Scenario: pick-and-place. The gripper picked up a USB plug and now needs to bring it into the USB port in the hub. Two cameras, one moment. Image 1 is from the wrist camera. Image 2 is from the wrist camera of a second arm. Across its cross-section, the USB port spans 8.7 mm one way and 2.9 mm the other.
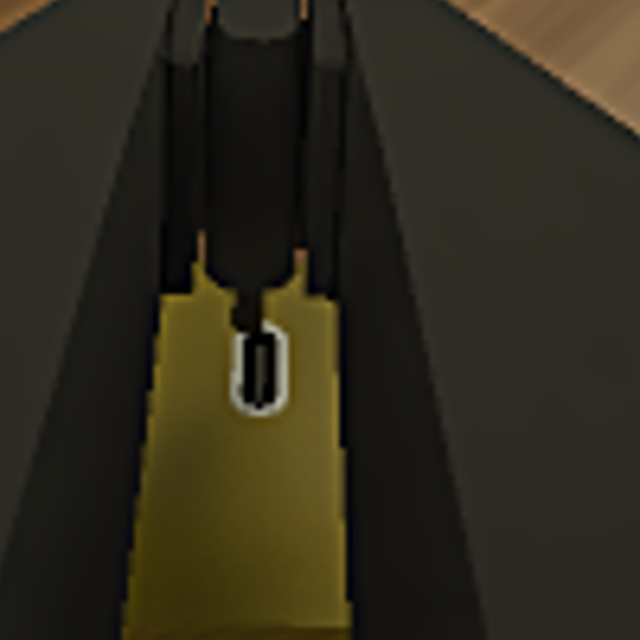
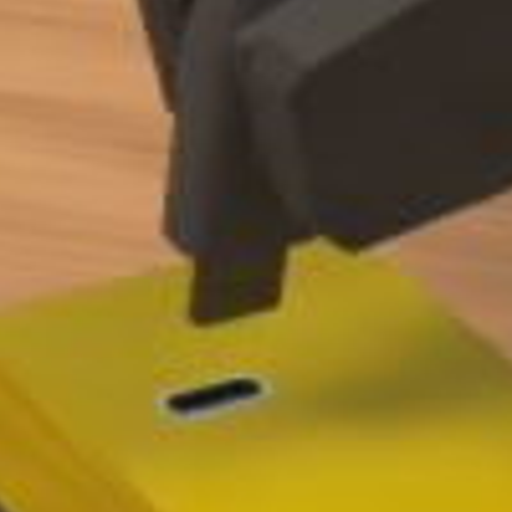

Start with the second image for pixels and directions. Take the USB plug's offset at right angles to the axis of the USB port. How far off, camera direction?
0.9 mm too close to the camera.
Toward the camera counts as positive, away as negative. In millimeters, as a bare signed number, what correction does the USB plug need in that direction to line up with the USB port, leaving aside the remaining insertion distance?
-0.9
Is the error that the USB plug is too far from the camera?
No
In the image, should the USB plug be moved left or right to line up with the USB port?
Left
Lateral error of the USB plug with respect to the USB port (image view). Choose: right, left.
Right
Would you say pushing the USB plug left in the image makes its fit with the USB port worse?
No
